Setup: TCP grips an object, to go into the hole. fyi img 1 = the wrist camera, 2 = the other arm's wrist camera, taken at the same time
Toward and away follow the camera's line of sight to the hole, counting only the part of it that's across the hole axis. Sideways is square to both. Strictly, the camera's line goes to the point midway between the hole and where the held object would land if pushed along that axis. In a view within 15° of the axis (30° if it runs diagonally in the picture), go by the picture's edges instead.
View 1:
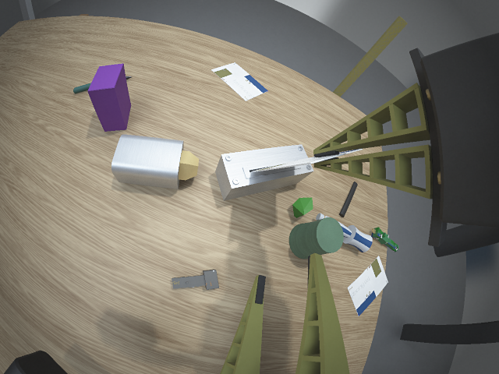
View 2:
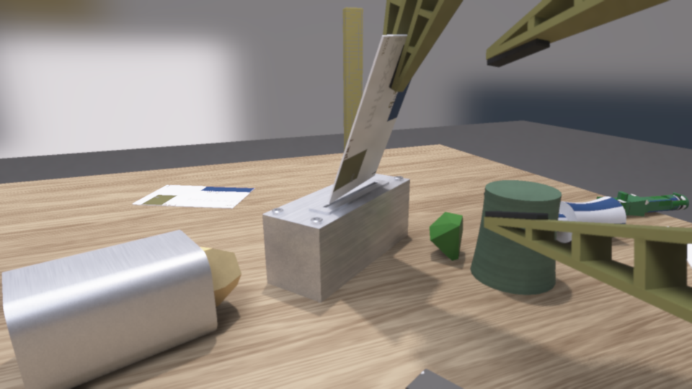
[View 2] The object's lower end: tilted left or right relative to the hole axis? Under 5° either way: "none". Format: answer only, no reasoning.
Left
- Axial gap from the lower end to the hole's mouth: 2.8 mm
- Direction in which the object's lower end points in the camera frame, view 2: [-0.29, 0.82, 0.49]
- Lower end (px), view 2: x=353, y=188
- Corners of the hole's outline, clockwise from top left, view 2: x=322, y=206, x=374, y=181, x=378, y=182, x=326, y=207
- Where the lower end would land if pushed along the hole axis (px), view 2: x=353, y=193
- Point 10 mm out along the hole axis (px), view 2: x=352, y=176
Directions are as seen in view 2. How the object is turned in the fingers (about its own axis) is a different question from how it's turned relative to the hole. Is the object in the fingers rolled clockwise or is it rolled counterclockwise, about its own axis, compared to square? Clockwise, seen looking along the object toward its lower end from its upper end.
Counterclockwise
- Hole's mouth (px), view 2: x=352, y=193
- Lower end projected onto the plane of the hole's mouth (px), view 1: x=274, y=167
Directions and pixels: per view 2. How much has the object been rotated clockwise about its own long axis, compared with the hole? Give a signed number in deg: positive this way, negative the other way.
-4
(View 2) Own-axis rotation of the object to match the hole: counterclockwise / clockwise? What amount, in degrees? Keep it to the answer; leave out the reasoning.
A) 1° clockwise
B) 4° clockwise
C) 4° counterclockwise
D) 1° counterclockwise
B
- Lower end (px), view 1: x=275, y=165
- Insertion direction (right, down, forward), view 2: [0.01, 0.95, 0.31]
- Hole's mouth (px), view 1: x=274, y=166
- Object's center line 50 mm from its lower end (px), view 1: x=306, y=160
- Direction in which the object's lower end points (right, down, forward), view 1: [-0.38, 0.00, 0.92]
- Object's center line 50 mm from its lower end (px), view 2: x=382, y=106
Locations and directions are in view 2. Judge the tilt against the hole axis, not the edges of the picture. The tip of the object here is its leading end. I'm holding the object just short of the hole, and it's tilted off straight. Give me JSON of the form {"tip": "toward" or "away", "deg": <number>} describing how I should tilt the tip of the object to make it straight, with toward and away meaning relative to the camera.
{"tip": "toward", "deg": 13}
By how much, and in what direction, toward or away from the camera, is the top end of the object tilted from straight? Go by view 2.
13° toward the camera
